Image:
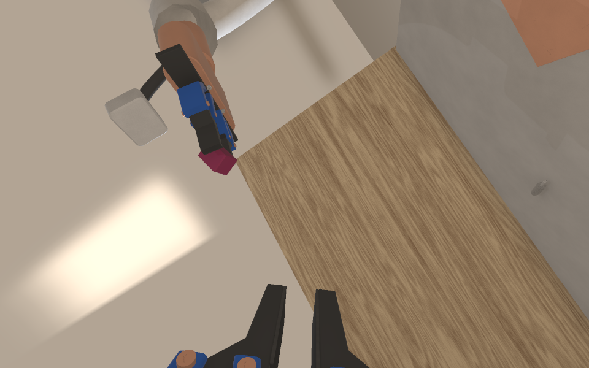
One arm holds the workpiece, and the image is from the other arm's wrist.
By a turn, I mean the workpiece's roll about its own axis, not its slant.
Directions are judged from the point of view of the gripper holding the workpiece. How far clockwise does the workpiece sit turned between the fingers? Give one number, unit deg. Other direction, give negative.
20

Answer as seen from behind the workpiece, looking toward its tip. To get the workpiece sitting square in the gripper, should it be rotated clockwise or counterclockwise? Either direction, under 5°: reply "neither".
Counterclockwise
